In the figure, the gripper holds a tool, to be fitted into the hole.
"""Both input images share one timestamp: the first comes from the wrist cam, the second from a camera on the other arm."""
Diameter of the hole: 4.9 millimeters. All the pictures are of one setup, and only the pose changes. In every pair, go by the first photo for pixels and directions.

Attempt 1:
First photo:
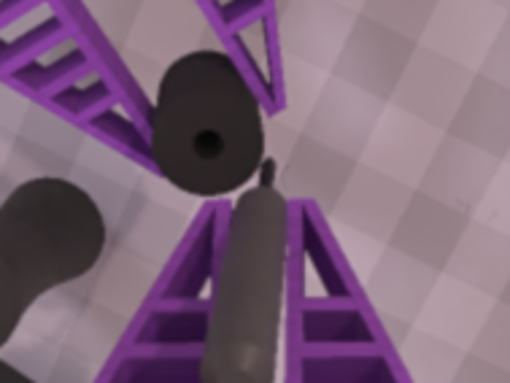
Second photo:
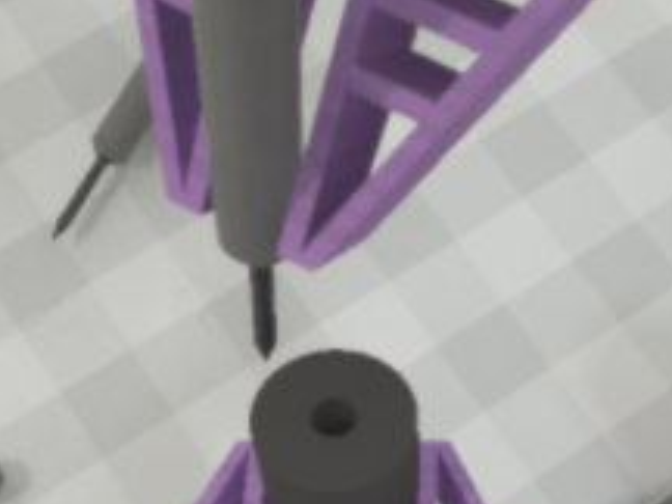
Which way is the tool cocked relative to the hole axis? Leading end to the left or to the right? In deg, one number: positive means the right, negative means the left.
+6

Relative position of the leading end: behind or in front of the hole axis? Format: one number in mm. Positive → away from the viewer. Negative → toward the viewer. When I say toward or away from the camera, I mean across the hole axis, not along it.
+3
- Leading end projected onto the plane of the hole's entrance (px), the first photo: (269, 155)

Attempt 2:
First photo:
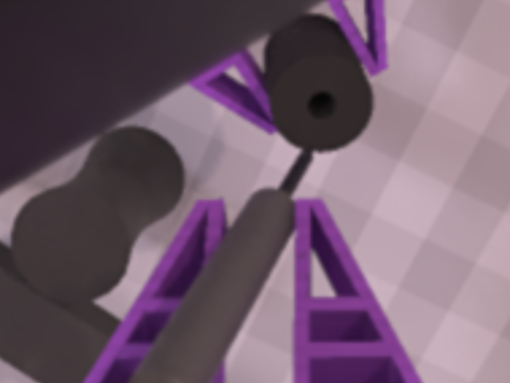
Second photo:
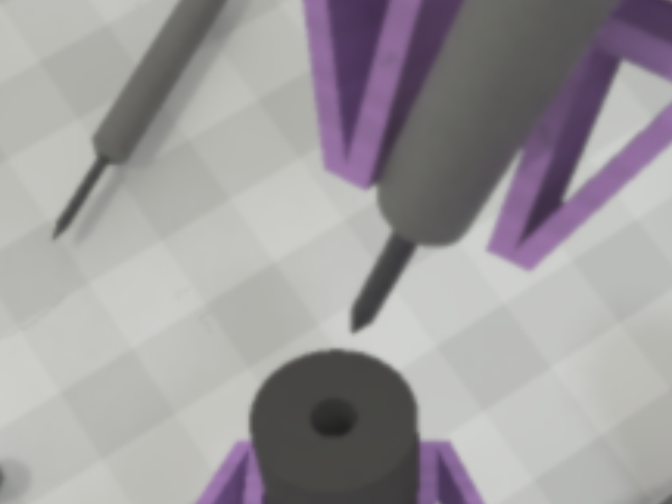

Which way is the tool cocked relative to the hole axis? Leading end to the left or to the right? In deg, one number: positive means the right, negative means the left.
+20
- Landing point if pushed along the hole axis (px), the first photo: (302, 107)

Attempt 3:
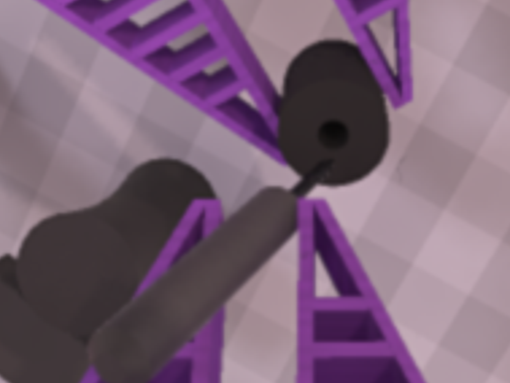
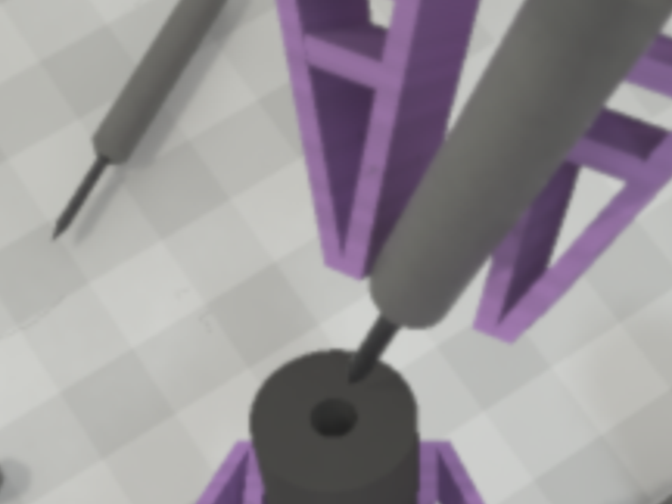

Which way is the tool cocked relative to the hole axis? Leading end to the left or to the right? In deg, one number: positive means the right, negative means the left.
+21

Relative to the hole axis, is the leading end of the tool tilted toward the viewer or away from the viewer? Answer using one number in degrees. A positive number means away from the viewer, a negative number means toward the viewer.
+1

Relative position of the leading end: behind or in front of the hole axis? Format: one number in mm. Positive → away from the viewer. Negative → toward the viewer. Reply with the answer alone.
+3
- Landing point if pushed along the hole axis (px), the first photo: (333, 155)

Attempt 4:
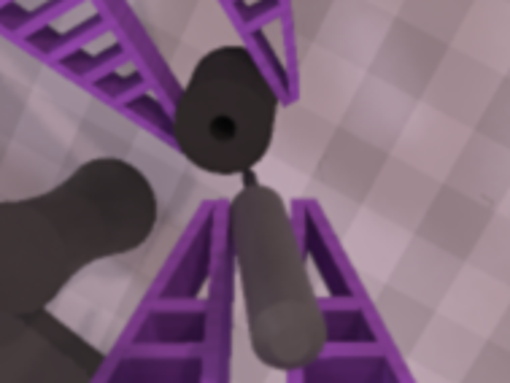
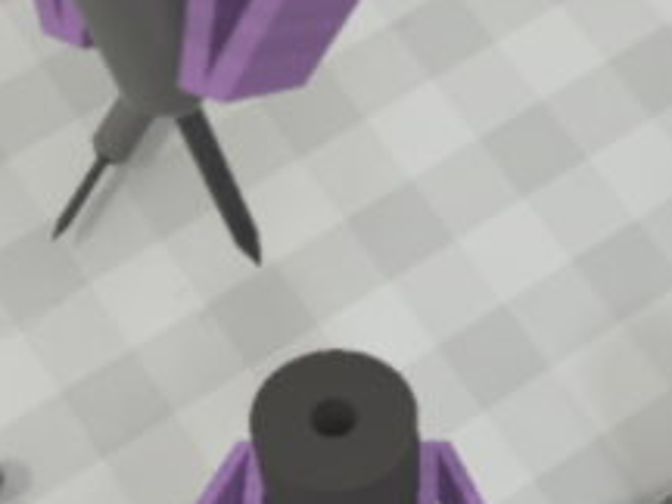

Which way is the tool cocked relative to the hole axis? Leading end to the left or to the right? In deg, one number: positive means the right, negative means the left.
-6

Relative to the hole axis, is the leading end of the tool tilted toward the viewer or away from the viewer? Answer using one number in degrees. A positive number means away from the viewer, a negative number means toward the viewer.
+8

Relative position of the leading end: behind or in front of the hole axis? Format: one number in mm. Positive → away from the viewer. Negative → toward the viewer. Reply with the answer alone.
-2
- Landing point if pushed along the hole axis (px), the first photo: (255, 127)

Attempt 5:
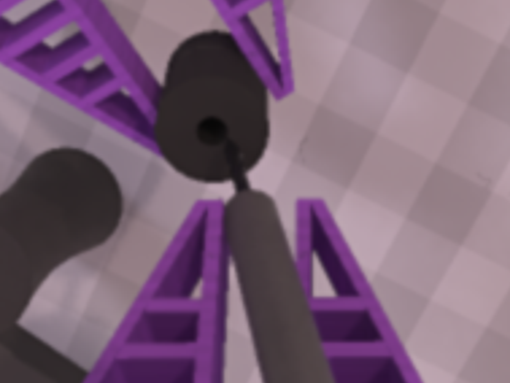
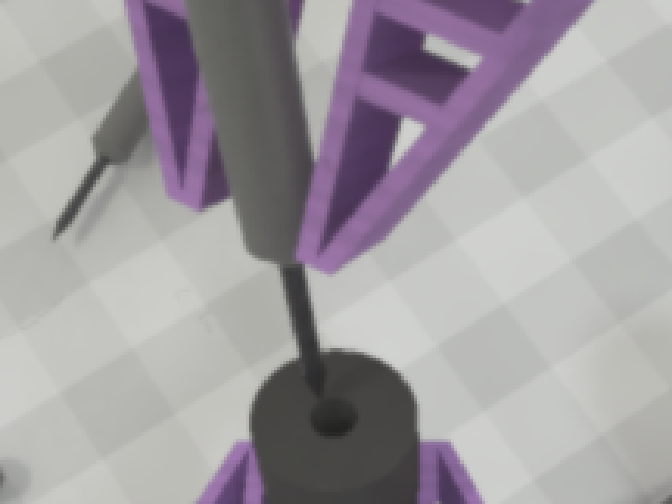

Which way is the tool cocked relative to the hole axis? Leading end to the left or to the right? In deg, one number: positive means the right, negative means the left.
-9

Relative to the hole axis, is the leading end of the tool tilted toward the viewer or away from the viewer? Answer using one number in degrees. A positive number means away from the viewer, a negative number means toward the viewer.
-6

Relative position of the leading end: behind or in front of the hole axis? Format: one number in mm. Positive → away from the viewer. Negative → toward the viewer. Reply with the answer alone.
+1
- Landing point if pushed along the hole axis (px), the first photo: (228, 138)

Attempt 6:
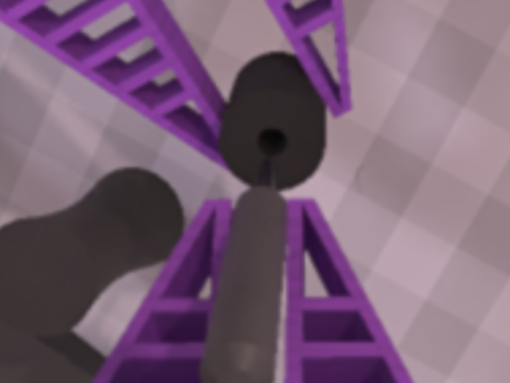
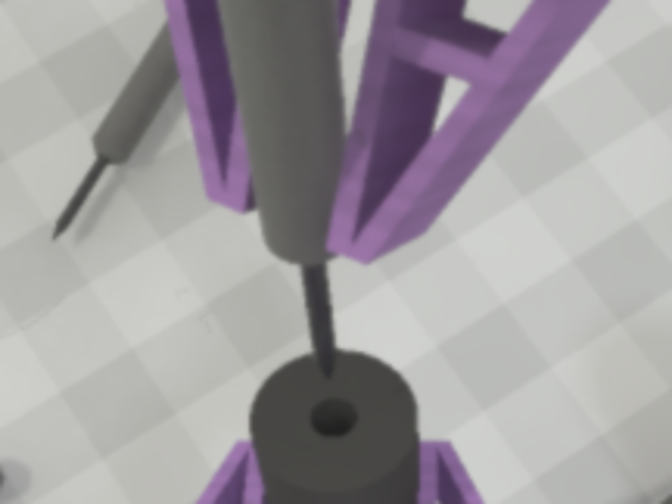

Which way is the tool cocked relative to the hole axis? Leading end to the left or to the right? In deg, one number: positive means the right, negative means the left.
0

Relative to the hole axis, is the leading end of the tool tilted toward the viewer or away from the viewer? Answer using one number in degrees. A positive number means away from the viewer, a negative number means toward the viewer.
0

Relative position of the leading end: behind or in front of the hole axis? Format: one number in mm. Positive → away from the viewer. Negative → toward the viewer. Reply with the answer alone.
0
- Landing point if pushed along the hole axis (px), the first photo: (272, 142)
